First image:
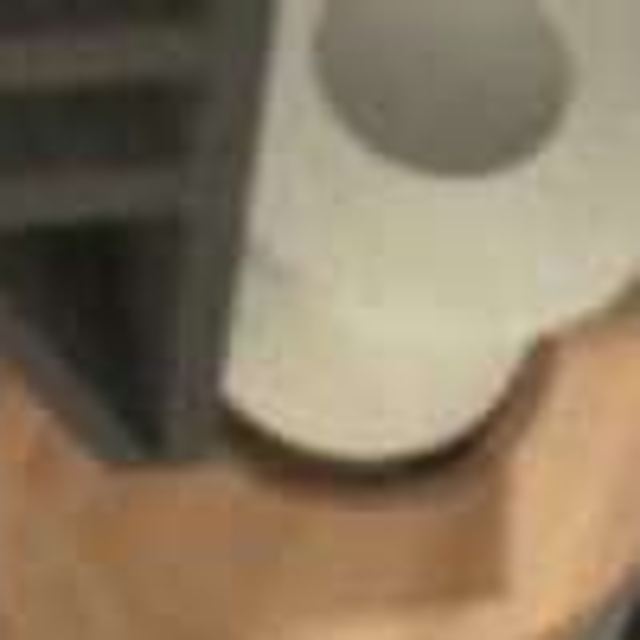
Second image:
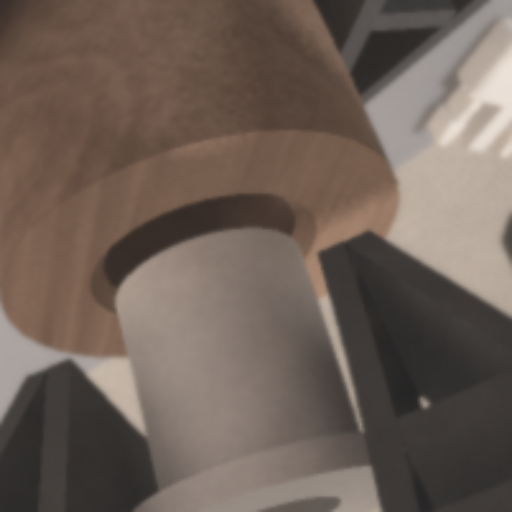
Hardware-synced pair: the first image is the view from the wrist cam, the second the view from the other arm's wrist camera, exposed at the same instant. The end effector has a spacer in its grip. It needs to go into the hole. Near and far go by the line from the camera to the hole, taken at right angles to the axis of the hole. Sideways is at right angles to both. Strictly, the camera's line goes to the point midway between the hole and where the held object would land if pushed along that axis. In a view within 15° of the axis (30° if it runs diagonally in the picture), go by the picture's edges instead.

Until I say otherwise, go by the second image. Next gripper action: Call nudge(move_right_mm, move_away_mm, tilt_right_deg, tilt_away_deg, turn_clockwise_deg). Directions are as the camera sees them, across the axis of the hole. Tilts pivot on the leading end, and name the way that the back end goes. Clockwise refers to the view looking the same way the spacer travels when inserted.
nudge(0.1, 0.0, 0, 0, 0)
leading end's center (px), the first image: [356, 294]
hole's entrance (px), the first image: [352, 311]
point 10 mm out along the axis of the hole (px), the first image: [398, 186]
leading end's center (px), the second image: [209, 282]
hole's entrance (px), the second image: [205, 262]
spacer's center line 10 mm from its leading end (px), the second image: [248, 419]
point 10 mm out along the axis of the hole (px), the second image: [243, 397]
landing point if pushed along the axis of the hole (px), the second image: [203, 263]
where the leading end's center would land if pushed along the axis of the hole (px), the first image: [350, 311]
